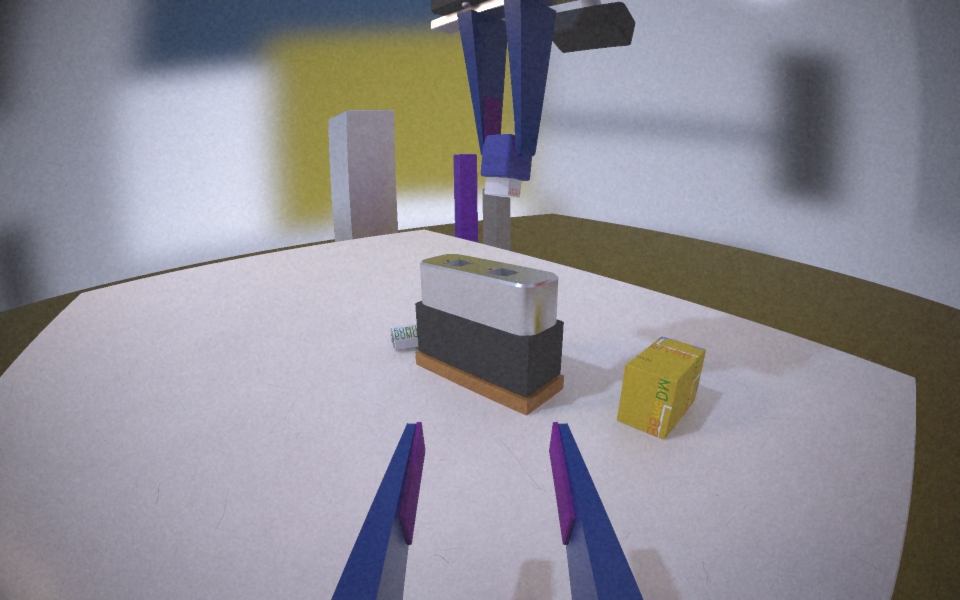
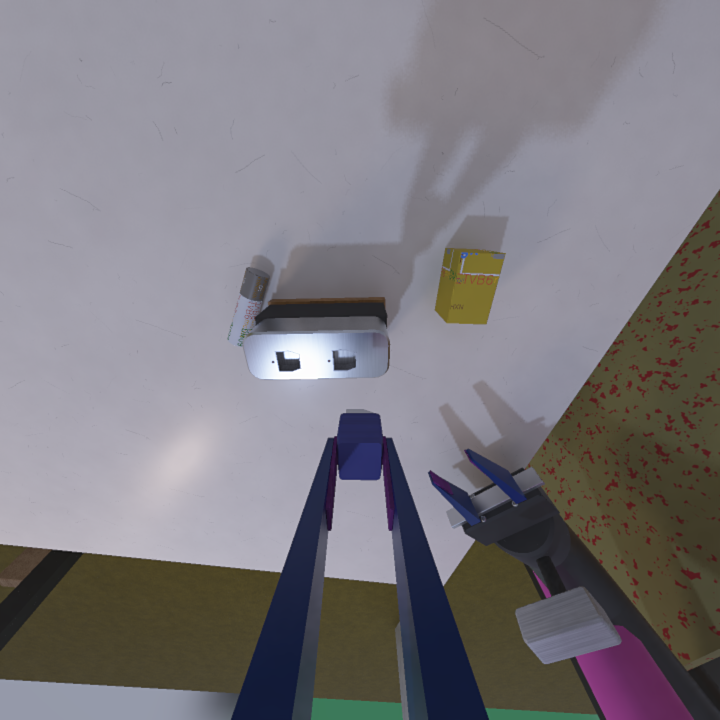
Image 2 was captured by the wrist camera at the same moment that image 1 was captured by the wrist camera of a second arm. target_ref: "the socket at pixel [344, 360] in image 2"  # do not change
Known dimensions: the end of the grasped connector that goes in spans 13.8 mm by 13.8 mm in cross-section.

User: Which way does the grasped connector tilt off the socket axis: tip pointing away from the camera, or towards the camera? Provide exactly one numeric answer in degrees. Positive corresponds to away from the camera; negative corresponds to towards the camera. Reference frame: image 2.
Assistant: 9.0
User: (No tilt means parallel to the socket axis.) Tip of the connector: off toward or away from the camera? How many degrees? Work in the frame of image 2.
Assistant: Away, 9.0°
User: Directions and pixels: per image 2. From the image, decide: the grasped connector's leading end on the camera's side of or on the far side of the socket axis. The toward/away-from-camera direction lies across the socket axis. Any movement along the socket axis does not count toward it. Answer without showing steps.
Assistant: far side
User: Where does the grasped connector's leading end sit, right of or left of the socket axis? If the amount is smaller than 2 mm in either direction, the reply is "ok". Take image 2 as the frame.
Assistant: right
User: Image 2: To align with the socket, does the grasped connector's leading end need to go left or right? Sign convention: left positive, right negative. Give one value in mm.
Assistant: 10.6
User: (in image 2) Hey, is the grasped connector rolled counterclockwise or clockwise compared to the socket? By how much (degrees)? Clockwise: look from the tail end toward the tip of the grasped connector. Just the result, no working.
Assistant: clockwise, 1.2°
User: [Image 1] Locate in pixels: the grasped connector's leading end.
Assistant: (503, 196)
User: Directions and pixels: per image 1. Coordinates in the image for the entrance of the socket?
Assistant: (503, 272)
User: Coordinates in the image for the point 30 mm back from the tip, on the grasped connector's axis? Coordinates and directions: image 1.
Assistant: (508, 138)
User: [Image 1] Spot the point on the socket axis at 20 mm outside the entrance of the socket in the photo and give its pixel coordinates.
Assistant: (503, 237)
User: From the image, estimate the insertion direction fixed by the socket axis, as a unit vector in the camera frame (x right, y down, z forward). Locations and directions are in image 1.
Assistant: [0.01, 0.95, 0.33]
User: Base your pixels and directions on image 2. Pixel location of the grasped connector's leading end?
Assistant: (360, 420)
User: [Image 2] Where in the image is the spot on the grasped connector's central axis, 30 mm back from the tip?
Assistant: (359, 461)
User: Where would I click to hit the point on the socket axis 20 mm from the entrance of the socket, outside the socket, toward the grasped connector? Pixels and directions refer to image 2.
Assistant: (342, 376)
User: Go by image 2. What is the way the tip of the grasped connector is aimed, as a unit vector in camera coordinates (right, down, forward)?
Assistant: [0.01, -0.31, 0.95]
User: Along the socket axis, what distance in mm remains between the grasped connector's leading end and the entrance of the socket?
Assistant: 44.4 mm
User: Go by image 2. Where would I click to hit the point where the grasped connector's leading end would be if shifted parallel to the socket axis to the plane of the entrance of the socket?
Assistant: (360, 376)
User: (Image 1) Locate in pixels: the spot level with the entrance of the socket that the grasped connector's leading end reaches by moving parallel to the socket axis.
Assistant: (503, 279)
